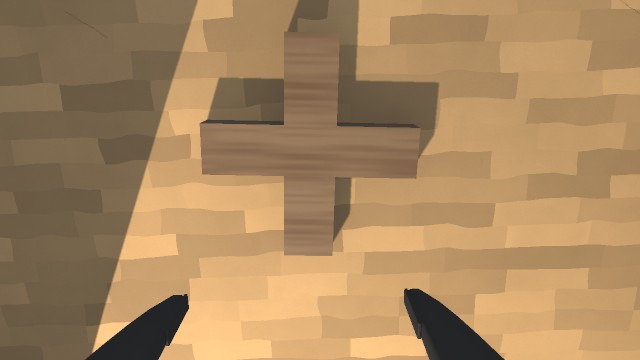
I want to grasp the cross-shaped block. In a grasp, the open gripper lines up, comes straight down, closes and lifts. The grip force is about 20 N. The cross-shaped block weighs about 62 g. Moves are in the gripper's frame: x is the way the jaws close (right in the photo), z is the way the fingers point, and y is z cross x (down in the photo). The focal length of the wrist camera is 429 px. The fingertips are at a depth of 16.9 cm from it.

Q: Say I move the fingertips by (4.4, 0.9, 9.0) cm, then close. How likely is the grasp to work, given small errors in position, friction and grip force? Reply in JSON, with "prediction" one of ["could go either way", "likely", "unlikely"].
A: {"prediction": "unlikely"}
